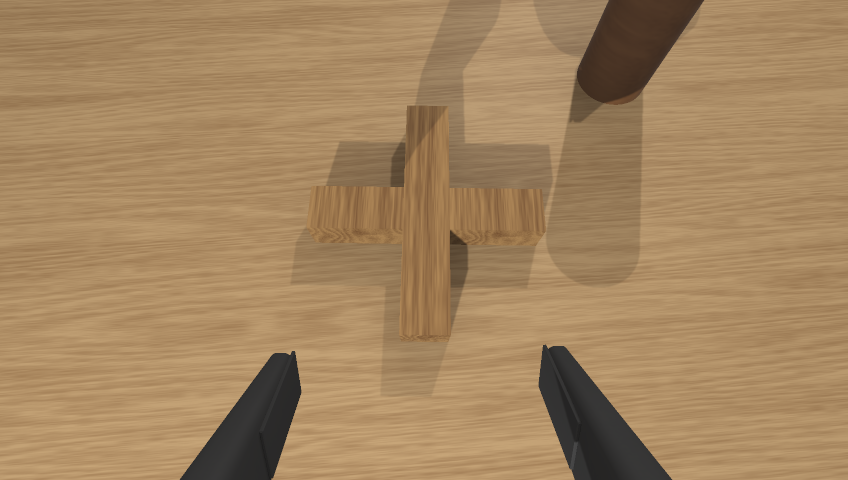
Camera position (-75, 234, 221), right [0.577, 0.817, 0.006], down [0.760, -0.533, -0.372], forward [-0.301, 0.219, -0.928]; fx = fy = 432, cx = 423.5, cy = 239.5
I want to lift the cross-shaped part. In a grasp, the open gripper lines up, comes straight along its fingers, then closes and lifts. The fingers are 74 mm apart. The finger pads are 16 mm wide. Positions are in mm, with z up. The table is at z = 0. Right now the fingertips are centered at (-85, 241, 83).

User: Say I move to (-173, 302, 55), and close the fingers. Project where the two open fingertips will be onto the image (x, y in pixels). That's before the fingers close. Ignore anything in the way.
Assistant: (338, 133) and (500, 130)

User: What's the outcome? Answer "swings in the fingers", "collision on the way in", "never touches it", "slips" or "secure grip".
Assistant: never touches it
